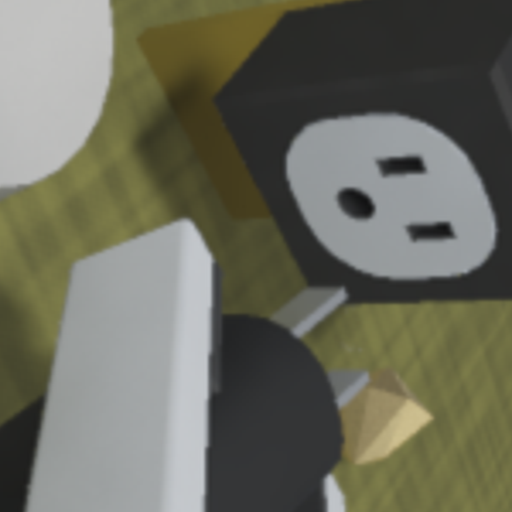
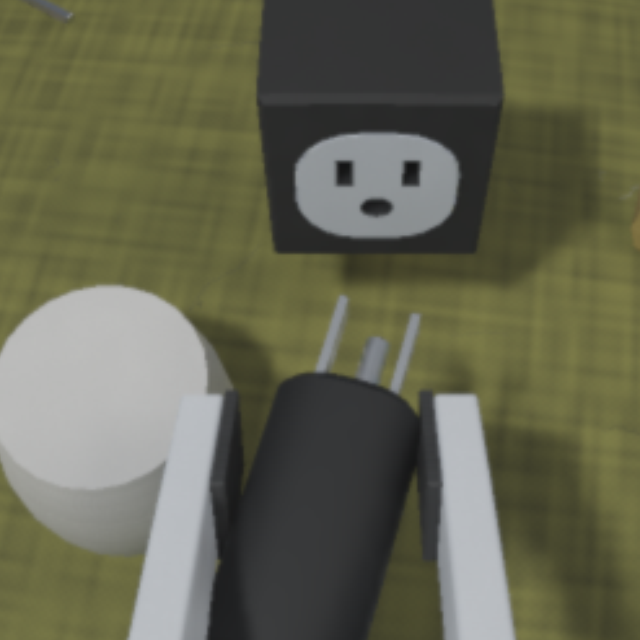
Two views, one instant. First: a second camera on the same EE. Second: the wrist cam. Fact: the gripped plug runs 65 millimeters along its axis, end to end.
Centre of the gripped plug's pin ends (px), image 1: (309, 333)
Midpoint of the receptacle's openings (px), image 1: (387, 201)
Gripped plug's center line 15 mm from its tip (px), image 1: (250, 383)
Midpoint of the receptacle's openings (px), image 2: (377, 190)
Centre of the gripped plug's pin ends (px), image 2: (379, 326)
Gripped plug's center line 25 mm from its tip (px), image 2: (341, 453)
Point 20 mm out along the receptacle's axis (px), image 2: (378, 277)
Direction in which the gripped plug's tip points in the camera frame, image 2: [0.27, -0.86, 0.43]
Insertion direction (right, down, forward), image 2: [0.00, -0.89, 0.46]
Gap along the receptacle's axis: 31 mm
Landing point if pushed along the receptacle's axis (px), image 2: (377, 187)
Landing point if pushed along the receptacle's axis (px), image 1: (392, 201)

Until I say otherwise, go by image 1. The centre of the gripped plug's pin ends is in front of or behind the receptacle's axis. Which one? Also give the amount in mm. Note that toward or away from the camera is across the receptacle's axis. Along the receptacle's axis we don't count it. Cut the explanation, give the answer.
1 mm in front

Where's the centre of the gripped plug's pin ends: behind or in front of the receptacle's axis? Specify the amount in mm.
1 mm in front

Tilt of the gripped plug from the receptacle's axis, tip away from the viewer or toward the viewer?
Away

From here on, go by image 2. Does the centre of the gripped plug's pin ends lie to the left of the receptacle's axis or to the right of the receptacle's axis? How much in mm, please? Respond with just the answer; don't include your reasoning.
0 mm
